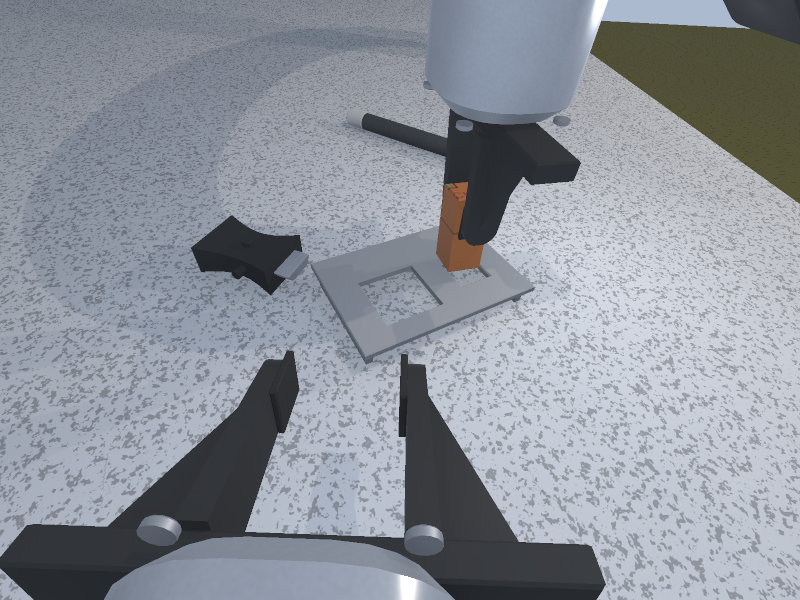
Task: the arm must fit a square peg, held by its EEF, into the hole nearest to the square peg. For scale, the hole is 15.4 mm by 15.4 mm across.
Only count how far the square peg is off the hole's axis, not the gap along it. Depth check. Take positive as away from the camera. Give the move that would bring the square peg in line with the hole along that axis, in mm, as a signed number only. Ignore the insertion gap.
-1.1
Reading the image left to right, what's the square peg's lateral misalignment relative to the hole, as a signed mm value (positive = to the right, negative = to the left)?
-4.6 mm
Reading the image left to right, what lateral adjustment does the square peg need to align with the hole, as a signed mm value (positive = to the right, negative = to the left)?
+4.6 mm
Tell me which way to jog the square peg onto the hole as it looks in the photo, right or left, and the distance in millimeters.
Right, 4.6 millimeters
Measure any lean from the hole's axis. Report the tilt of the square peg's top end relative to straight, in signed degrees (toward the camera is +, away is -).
-6°
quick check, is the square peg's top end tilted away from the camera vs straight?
yes
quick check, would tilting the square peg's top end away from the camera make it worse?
yes
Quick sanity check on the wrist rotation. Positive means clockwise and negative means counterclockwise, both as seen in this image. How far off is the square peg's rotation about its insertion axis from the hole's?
13°
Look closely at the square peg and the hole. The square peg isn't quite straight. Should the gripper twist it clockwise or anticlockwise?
anticlockwise
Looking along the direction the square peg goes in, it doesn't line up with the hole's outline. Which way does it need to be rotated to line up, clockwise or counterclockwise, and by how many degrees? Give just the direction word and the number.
counterclockwise 13
